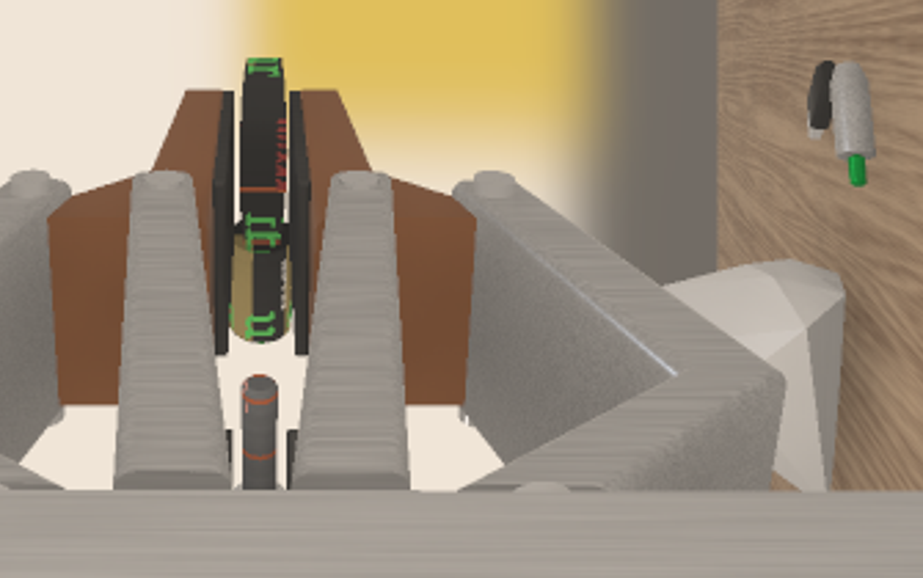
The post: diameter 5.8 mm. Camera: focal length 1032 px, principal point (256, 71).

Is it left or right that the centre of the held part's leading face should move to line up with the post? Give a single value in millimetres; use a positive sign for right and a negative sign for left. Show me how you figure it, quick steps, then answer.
Leading end at (260, 324), post at (259, 382)
Gap along the axis ≈ 7.2 mm
Pushed straight on, it lands at (260, 361)
Its miss has a component of 0.7 px right
Scale that way ≈ 6.2 px/mm
Offset = 0.7 / 6.2 = 0.1 mm
Final answer: -0.1
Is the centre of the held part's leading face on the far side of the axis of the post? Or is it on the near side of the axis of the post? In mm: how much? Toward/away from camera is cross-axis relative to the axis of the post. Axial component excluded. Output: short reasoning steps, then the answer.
Leading end at (260, 324), post at (259, 382)
Gap along the axis ≈ 7.2 mm
Pushed straight on, it lands at (260, 361)
Its miss has a component of 21.0 px to the far side
Scale that way ≈ 3.96 px/mm
Offset = 21.0 / 3.96 = 5.3 mm
Final answer: far side, 5.3 mm
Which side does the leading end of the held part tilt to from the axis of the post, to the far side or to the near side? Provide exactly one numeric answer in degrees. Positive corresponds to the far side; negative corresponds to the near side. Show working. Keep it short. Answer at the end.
If it were straight, the held part would be seen about 55° from end-on
It's seen about 51° from end-on
Its rear end leans 55 - 51 = 4° to the near side, so its leading end points to the far side
Final answer: 4
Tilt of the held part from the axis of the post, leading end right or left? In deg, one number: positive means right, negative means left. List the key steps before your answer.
Leading end at (260, 324)
30 mm back along its center line: (262, 163)
If it were straight, that would be at (260, 156)
The difference has a component of 2.4 px right
At about 6.69 px/mm, that's 2.4 / 6.69 = 0.4 mm
Its rear end leans asin(0.4 / 30) = 1° that way, so its leading end points left
Final answer: -1
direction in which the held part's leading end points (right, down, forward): [-0.01, 0.90, 0.43]
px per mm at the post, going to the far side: 4.1
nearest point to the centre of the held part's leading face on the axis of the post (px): (259, 344)
